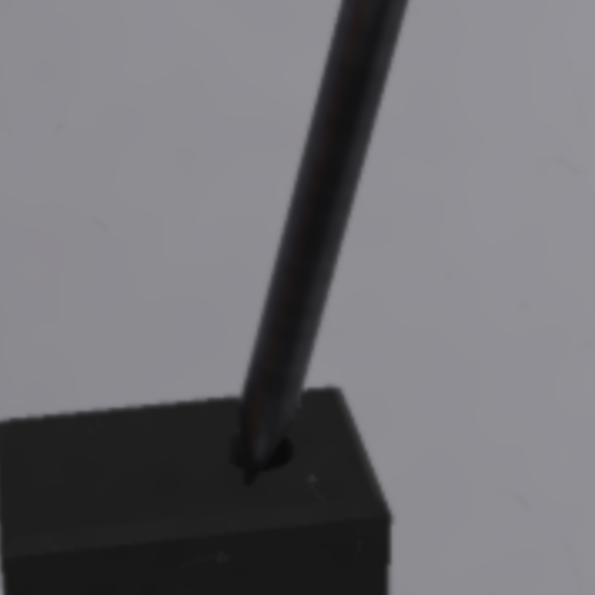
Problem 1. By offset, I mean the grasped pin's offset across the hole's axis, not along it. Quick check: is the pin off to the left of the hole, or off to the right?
It's off to the left.
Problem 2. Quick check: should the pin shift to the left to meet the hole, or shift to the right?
It should shift to the right.
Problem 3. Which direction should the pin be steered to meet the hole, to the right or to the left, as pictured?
It should be steered to the right.
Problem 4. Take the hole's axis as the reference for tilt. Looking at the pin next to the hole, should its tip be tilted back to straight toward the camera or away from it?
Its tip should be tilted back away from the camera.
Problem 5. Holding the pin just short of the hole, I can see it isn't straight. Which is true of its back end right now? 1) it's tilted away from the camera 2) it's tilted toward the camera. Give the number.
1
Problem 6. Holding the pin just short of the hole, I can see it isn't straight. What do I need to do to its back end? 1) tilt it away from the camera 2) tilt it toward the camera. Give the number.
2
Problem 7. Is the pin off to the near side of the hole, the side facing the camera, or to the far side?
near
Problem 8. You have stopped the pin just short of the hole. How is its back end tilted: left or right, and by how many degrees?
Right, 13°
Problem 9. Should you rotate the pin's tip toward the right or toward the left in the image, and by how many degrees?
Toward the right, 13°
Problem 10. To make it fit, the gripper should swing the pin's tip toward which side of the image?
Right
